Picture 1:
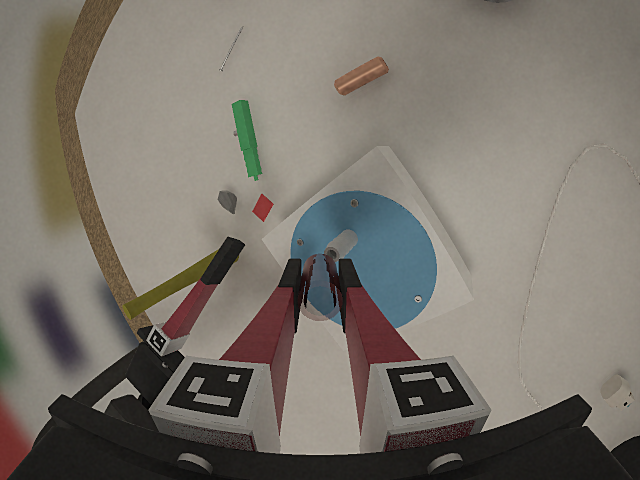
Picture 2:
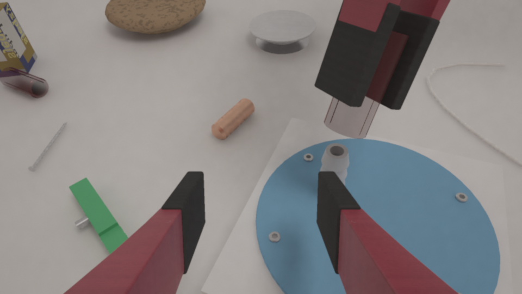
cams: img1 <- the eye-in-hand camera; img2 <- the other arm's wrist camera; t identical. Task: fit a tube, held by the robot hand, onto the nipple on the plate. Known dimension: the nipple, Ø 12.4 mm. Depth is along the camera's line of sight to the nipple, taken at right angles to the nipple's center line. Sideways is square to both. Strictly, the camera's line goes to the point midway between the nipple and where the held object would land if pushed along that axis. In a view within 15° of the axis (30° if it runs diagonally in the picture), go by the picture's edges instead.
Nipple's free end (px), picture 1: (331, 254)
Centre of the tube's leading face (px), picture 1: (320, 269)
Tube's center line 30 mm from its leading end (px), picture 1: (320, 291)
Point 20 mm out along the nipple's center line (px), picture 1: (316, 269)
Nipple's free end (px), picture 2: (336, 150)
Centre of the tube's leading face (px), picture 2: (344, 129)
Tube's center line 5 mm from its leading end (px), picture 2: (349, 117)
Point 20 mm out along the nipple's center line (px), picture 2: (342, 115)
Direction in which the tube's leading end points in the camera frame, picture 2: [-0.26, 0.88, 0.40]
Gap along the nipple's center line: 15 mm
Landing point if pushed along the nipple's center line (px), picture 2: (340, 154)
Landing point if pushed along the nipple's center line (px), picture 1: (331, 258)

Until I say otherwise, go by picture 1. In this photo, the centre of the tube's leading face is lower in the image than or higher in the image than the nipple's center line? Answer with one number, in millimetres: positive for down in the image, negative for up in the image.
2

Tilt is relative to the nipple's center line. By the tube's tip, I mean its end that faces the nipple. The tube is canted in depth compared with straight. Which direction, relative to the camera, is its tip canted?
Away from the camera

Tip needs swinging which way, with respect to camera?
Toward the camera.

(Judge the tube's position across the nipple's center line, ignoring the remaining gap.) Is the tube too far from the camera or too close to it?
Too far from the camera, by 2 mm.

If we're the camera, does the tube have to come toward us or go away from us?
toward us

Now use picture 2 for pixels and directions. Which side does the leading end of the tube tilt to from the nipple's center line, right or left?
Left
